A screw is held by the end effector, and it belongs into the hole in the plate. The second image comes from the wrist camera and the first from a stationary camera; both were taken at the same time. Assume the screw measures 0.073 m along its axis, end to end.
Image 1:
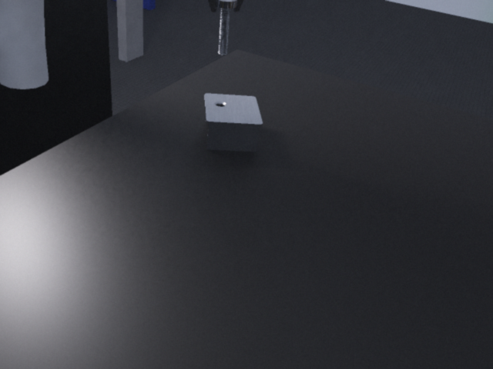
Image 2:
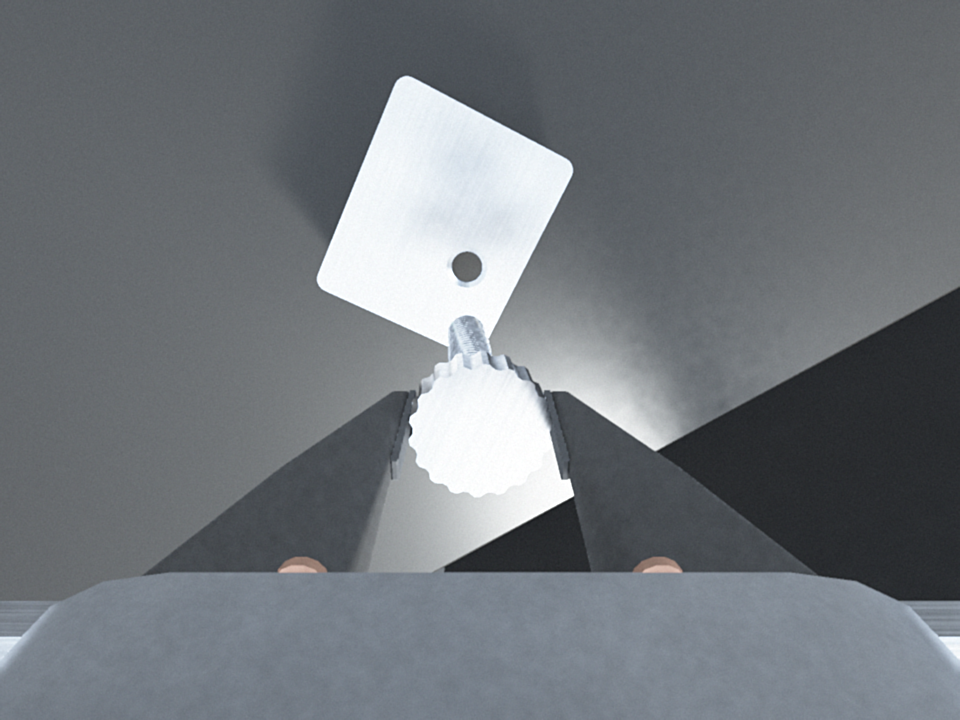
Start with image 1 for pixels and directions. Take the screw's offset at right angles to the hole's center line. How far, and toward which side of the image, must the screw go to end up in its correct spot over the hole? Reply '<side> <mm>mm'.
right 3mm

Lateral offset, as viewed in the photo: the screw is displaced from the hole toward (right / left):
Left

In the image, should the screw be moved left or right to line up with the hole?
Right

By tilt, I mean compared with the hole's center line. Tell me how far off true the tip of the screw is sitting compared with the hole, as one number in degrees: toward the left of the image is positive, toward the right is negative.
-2°

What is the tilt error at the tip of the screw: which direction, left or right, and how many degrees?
Right, 2°

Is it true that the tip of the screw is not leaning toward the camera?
Yes

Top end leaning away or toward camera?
toward

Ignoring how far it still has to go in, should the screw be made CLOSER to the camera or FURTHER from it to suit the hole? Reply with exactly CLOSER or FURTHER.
CLOSER

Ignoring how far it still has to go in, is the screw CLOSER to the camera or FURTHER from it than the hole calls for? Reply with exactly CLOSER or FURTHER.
FURTHER

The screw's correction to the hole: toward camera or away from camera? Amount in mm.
Toward camera, 6 mm.
